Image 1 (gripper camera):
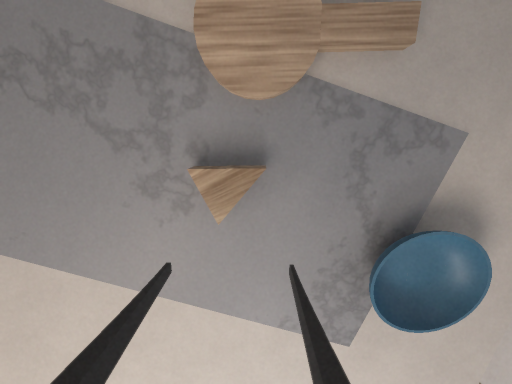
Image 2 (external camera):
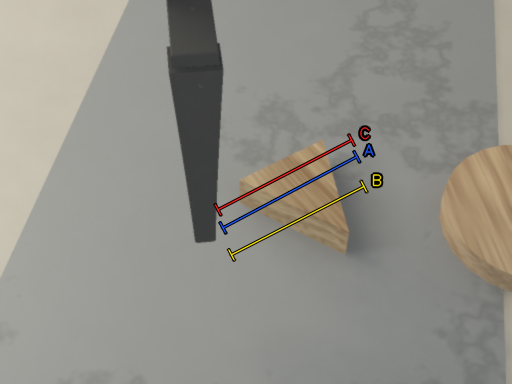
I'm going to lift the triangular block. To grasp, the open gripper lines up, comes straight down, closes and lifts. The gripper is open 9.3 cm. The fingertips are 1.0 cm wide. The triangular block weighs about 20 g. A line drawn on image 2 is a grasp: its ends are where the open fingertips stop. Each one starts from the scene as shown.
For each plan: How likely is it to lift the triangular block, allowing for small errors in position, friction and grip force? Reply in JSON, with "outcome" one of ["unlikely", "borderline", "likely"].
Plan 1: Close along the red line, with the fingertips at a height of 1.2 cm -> {"outcome": "likely"}
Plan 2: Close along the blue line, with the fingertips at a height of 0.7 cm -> {"outcome": "likely"}
